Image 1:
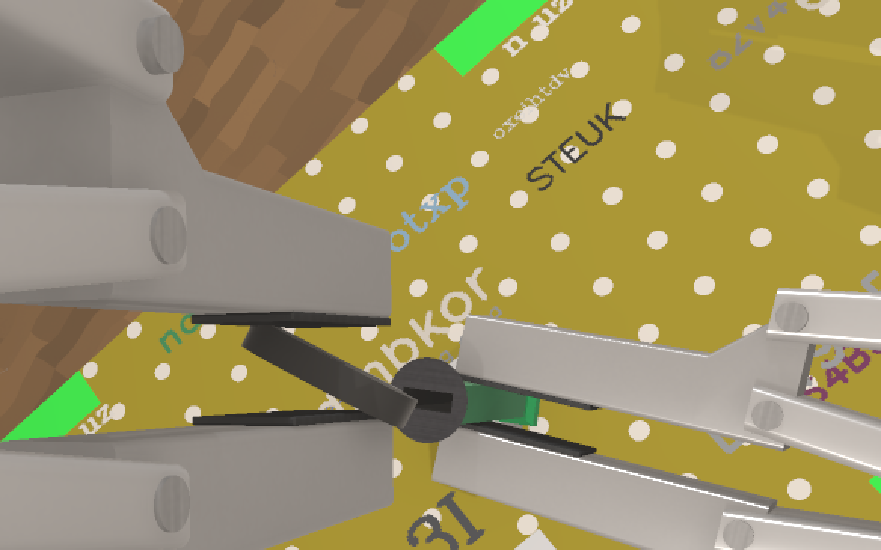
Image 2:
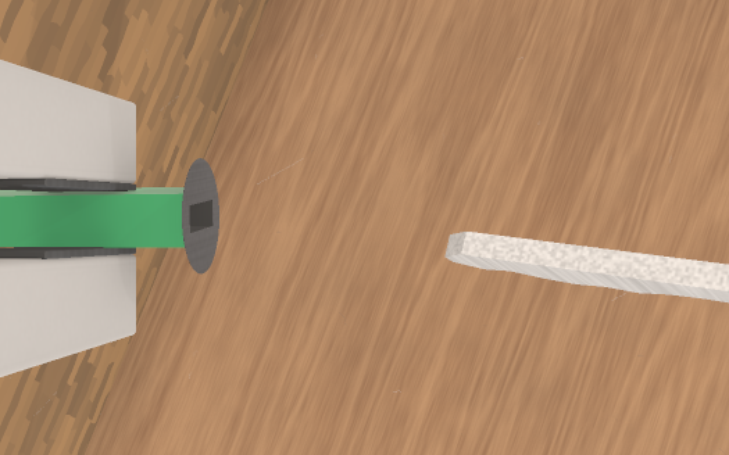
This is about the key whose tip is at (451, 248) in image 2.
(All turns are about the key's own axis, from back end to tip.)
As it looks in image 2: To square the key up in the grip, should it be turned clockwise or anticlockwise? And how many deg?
28.2 degrees anticlockwise
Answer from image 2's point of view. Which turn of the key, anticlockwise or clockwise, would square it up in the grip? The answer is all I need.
Anticlockwise
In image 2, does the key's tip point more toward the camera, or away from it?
Away
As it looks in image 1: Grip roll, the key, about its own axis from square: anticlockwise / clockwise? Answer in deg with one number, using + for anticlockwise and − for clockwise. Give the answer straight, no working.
-28.2
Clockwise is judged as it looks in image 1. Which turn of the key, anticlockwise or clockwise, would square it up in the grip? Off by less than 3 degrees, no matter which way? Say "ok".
Anticlockwise
